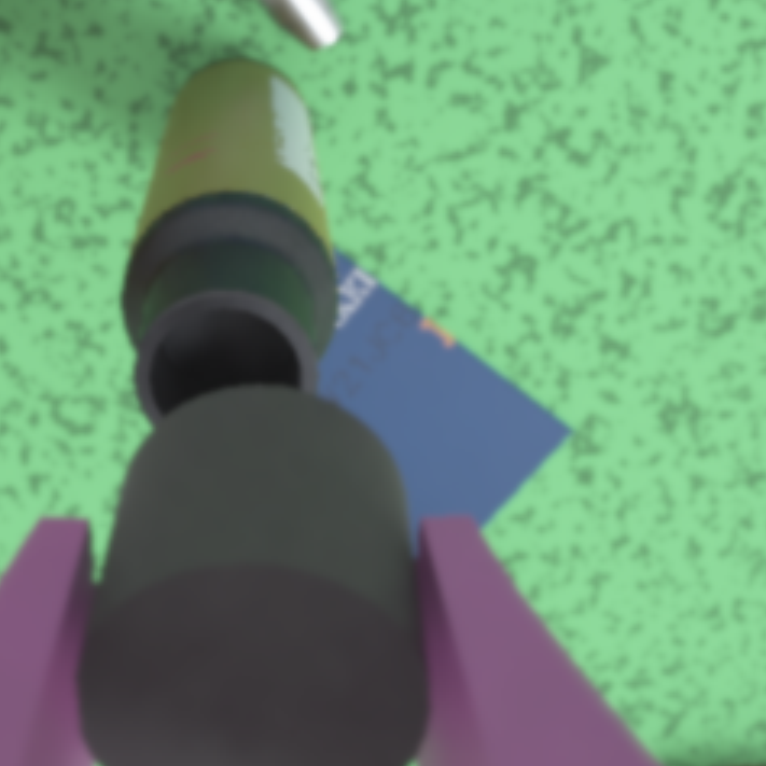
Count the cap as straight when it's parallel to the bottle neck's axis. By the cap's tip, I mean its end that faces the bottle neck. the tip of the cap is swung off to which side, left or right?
right

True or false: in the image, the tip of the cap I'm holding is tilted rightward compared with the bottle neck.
True

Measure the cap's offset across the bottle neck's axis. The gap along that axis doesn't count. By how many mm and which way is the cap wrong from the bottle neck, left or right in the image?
3.3 mm right

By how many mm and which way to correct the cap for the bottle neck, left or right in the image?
3.3 mm left

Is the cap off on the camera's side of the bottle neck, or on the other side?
the other side

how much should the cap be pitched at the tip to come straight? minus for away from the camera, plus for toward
-2°

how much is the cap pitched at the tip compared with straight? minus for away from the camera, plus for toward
+2°

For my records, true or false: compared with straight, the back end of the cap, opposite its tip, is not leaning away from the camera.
False
